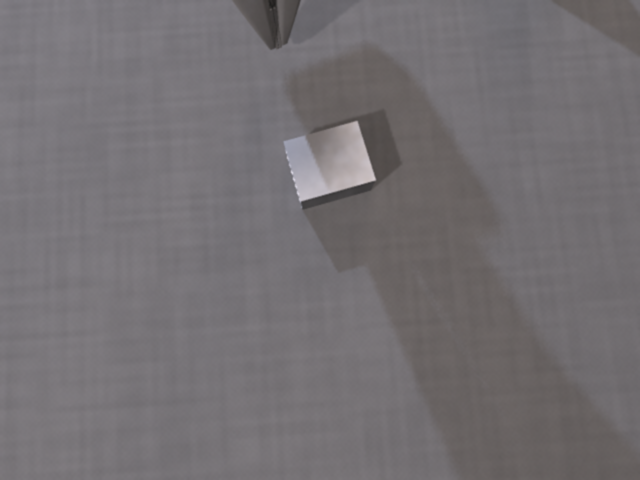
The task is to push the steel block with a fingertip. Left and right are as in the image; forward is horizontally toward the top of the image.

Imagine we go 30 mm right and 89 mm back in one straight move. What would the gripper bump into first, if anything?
The steel block
